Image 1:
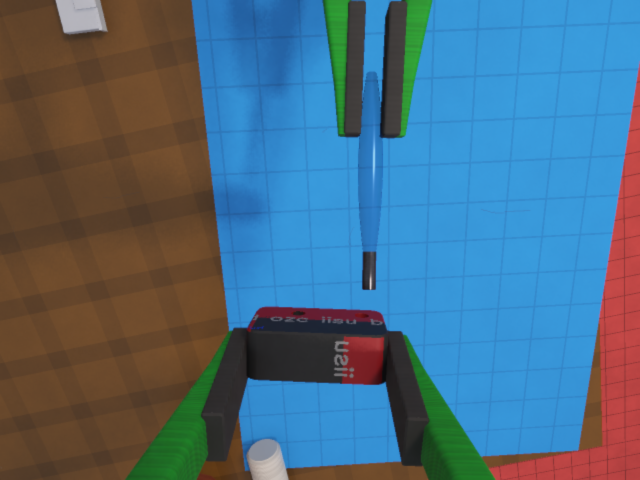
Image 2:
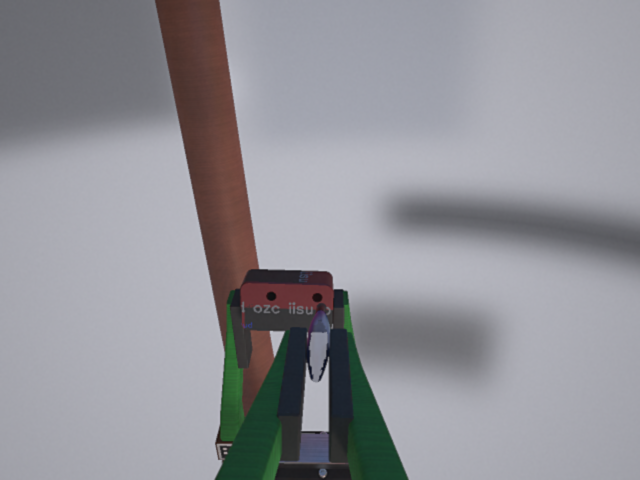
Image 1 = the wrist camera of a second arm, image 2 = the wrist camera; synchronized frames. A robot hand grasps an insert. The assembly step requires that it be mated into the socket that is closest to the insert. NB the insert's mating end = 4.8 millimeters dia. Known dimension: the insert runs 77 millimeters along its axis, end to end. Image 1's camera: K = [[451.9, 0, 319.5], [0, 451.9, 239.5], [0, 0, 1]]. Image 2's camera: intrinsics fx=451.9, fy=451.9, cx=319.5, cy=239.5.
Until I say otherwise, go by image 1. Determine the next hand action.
Tilt the insert's rear end 13° to the near side, pivoting on its leading end. Move the insert 2 mm left. Then slide it straight in.
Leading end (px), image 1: (368, 289)
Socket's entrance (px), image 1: (361, 315)
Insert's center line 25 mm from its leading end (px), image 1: (369, 217)
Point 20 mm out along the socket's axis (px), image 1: (363, 259)
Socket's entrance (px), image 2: (317, 297)
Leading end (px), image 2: (321, 307)
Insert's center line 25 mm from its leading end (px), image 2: (320, 323)
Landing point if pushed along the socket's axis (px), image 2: (321, 298)
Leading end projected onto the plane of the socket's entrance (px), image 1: (367, 316)
